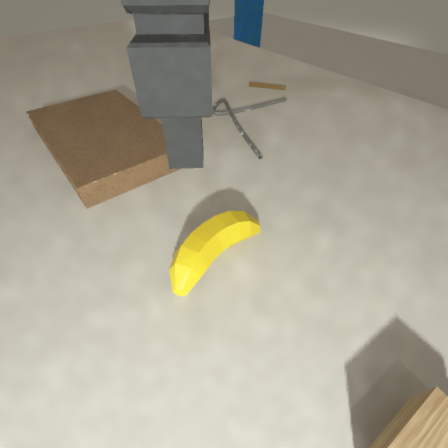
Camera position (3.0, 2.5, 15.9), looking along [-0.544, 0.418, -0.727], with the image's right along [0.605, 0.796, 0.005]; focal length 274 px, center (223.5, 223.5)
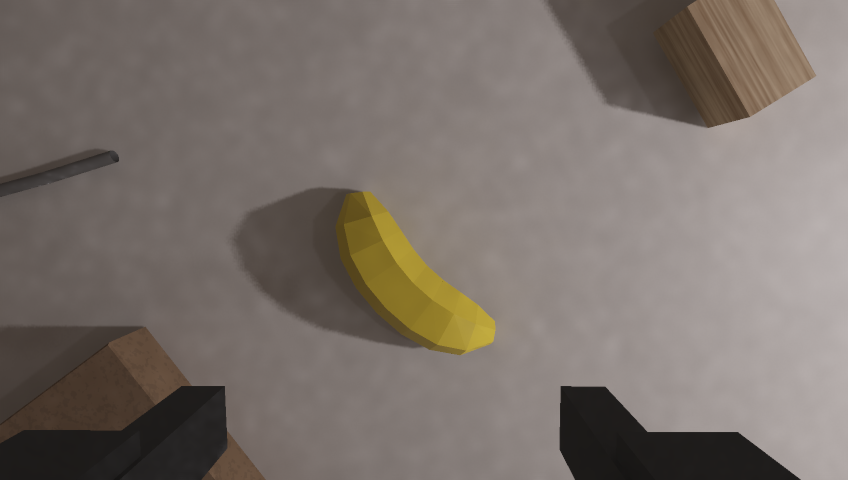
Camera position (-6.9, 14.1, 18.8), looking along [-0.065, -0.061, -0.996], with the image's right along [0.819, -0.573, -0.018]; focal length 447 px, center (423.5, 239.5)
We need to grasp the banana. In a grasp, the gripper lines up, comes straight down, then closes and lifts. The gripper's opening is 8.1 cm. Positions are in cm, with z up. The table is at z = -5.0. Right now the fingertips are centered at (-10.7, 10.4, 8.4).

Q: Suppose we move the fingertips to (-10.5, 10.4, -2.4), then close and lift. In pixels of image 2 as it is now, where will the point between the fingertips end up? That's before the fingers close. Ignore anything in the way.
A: (415, 307)

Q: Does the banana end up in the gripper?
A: No.

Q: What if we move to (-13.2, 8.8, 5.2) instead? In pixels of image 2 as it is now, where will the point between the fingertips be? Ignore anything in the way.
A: (364, 451)

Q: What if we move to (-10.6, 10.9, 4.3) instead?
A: (396, 346)

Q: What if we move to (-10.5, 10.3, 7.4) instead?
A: (401, 398)
